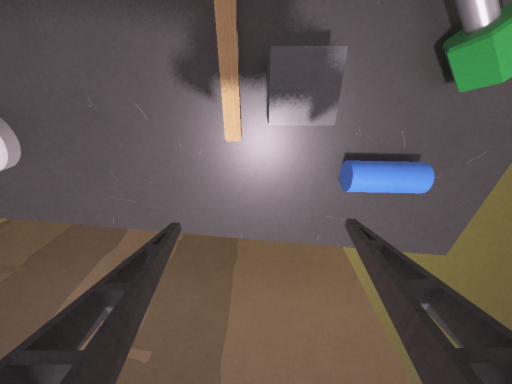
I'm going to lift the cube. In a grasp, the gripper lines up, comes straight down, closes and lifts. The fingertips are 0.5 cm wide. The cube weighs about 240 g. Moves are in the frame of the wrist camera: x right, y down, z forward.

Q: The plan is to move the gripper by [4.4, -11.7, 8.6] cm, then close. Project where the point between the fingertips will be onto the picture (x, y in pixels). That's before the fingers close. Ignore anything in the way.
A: [305, 87]

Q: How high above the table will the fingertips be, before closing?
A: 5.3 cm

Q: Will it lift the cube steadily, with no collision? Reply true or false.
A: true

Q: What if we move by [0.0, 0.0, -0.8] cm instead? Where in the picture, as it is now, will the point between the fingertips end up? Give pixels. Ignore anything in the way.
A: [262, 226]

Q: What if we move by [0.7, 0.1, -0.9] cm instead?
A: [276, 229]

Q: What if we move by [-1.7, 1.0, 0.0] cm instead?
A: [229, 243]

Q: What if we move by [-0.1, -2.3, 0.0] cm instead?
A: [260, 181]
